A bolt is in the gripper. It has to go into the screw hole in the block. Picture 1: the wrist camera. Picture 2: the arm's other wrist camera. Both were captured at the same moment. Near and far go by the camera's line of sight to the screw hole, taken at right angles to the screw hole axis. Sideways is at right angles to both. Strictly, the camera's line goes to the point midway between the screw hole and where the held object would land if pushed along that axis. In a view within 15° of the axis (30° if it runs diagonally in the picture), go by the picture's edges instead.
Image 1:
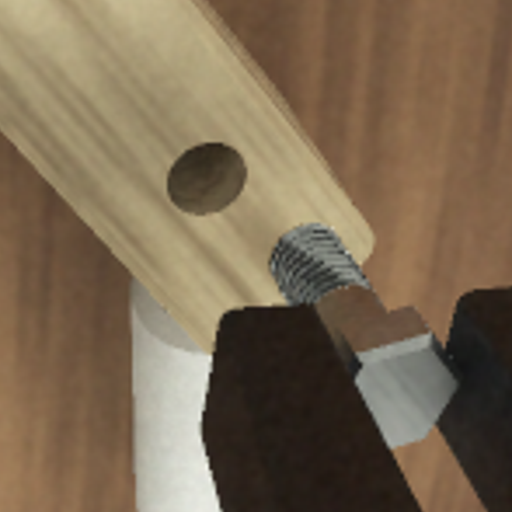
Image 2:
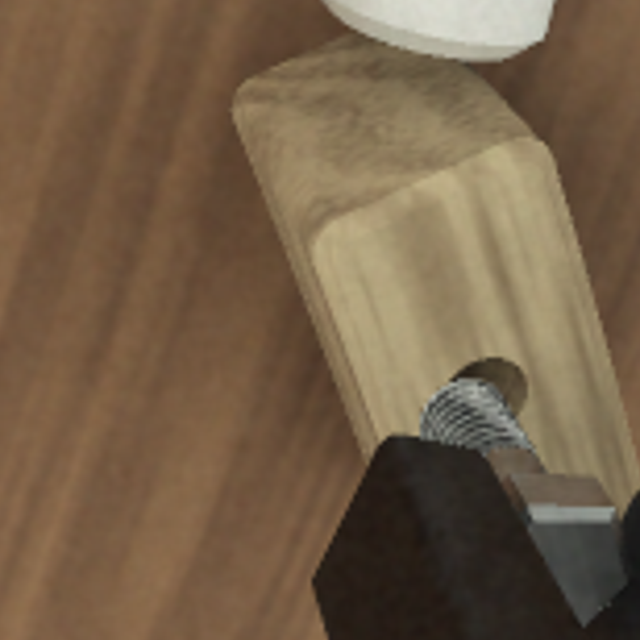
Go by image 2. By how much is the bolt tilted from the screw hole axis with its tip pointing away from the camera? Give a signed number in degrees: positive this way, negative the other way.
2

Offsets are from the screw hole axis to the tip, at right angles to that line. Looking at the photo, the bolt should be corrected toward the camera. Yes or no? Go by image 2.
No

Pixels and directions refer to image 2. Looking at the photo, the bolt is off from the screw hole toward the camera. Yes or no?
Yes

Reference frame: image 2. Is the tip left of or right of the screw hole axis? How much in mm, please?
left, 2.5 mm

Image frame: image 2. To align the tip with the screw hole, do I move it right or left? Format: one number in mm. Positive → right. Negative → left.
2.5

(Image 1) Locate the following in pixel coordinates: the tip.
[303, 254]

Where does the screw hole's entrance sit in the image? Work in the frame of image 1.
[207, 179]

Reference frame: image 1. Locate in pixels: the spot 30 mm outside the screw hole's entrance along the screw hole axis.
[289, 341]

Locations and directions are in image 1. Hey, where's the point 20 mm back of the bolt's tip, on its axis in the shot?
[375, 370]

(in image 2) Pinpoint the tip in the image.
[460, 416]

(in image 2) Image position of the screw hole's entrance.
[483, 399]

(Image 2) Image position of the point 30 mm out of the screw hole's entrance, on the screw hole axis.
[600, 590]

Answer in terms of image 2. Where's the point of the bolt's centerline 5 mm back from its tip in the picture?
[477, 446]

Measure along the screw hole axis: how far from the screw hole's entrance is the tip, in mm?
10.9 mm

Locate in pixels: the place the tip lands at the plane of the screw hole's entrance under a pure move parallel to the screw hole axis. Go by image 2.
[424, 354]

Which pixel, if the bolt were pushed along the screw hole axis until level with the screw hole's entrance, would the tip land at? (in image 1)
[273, 201]
